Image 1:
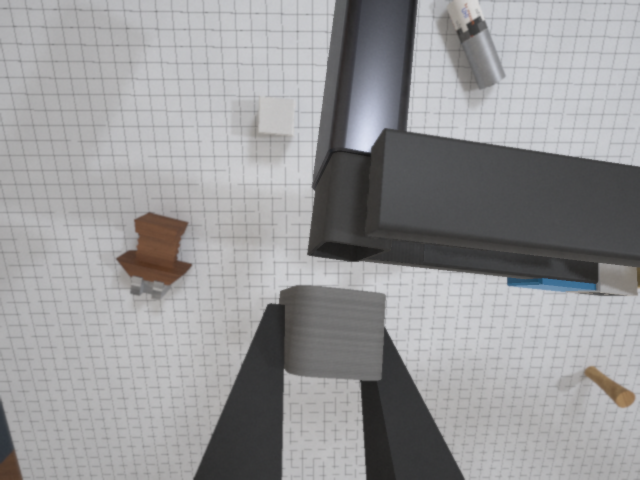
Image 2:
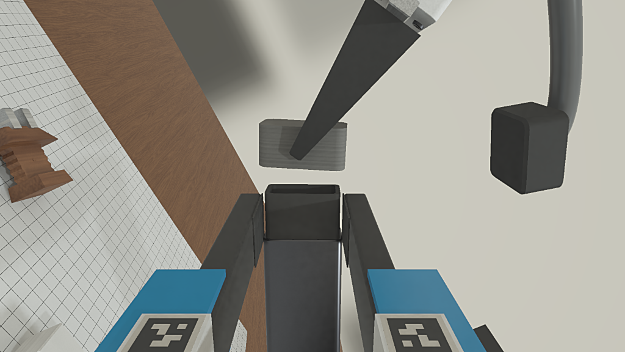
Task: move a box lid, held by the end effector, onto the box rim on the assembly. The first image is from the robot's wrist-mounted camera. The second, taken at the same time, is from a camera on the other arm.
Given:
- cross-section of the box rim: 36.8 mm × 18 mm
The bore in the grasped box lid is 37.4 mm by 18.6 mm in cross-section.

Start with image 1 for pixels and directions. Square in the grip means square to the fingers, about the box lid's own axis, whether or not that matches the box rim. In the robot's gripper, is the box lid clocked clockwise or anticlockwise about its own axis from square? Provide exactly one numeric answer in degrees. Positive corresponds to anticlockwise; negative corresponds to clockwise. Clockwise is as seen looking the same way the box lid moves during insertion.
0.0

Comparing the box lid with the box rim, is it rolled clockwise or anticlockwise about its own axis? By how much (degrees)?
clockwise, 3.8 degrees

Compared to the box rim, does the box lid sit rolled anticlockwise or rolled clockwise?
clockwise

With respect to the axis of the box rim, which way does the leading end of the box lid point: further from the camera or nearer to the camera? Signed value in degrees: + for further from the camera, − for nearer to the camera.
+1.7

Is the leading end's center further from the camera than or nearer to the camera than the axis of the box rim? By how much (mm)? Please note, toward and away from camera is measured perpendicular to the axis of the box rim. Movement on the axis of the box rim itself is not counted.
nearer, 0.6 mm

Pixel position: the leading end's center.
[325, 292]

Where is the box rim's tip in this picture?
[343, 253]

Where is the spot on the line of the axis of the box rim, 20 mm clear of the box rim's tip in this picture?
[335, 321]

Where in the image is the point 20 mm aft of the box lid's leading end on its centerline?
[319, 363]

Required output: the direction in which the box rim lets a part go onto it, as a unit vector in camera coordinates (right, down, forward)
[0.12, -0.98, 0.16]

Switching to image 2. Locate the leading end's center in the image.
[303, 163]

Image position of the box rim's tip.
[303, 188]

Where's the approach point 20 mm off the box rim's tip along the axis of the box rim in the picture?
[302, 149]

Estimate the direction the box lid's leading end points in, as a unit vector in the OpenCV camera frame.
[-0.03, 0.96, 0.27]

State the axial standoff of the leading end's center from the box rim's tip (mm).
12.0 mm

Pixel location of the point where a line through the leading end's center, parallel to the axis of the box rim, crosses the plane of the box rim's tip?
[303, 186]

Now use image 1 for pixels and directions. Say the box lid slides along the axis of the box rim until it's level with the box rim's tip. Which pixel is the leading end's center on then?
[330, 251]
